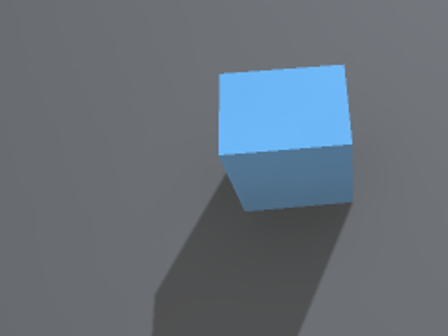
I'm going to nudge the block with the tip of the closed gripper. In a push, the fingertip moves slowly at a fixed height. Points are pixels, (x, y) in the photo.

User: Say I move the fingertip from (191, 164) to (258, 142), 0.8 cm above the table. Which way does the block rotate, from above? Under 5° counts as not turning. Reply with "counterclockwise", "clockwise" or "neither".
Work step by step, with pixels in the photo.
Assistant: In the photo, it goes mostly right.
The center of mass is at (291, 142). Projected to the push's height, it's at (295, 161).
The push's line passes above the center of mass.
Pushing right, above the center of mass, turns it clockwise.
Answer: clockwise
